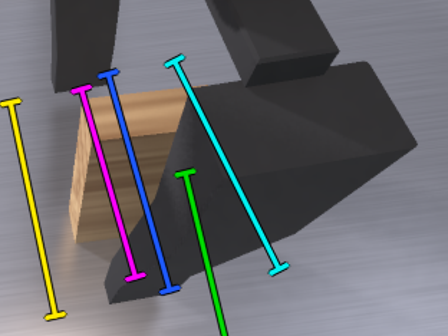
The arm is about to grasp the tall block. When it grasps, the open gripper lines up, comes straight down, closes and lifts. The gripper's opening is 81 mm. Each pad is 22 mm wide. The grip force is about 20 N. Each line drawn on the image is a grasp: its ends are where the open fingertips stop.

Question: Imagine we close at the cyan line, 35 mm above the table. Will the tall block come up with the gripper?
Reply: No
